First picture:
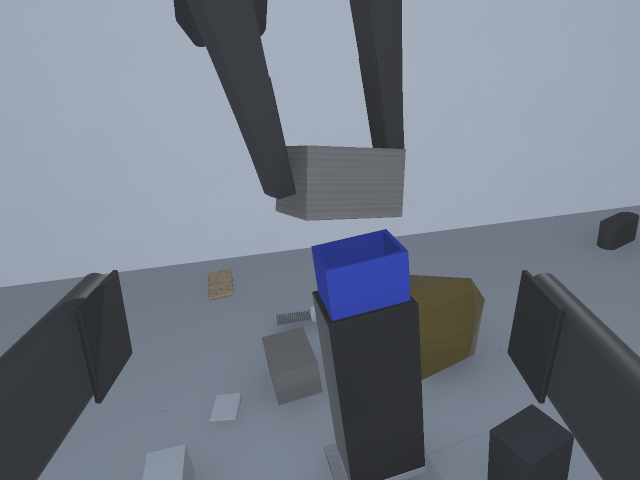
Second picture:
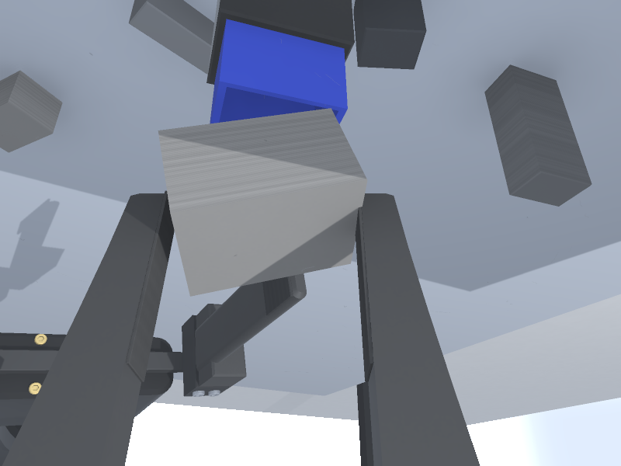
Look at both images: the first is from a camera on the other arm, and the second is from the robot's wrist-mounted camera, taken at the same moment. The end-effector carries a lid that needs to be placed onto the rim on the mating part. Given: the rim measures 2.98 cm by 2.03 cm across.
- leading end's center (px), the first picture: [337, 214]
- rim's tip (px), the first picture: [357, 248]
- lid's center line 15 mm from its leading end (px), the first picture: [338, 170]
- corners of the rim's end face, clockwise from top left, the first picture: [311, 246], [386, 228], [408, 251], [325, 271]
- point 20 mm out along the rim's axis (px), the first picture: [352, 196]
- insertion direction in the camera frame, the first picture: [0.13, 0.89, 0.44]
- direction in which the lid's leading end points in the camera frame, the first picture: [-0.02, 0.98, 0.17]
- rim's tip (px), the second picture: [275, 124]
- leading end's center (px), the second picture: [249, 165]
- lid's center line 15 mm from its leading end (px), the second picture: [264, 214]
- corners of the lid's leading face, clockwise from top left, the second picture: [157, 129], [330, 107], [321, 193], [177, 217]
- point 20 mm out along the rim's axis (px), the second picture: [272, 193]
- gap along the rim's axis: 14.3 mm
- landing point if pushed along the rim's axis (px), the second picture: [253, 116]
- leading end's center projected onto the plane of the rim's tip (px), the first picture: [341, 250]
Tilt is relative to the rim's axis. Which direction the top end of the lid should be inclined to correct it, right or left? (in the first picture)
It should be inclined to the left.
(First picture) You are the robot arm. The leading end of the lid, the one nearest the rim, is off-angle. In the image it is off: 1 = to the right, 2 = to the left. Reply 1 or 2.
2
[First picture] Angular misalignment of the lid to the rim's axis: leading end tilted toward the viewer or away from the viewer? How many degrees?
16.4° toward
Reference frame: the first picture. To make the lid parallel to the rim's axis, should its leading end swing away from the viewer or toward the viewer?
away
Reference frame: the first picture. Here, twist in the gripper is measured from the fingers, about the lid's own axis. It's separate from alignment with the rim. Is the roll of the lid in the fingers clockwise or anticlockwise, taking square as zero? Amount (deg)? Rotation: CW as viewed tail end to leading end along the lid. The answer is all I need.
3.4° clockwise
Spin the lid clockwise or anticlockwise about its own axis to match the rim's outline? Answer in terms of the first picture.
clockwise
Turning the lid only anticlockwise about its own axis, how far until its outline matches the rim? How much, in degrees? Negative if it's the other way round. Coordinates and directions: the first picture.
-12.4
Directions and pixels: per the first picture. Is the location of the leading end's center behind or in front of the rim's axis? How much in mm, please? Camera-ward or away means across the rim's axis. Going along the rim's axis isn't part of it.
0.3 mm in front
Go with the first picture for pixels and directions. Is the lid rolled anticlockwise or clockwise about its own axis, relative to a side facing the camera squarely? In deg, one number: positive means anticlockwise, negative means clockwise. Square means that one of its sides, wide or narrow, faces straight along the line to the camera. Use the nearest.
28.5
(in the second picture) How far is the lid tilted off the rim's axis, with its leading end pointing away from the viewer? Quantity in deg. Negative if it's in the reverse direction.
11.3
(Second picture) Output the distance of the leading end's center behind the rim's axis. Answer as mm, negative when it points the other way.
-2.2
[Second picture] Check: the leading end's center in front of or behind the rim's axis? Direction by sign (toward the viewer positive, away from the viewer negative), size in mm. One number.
2.2
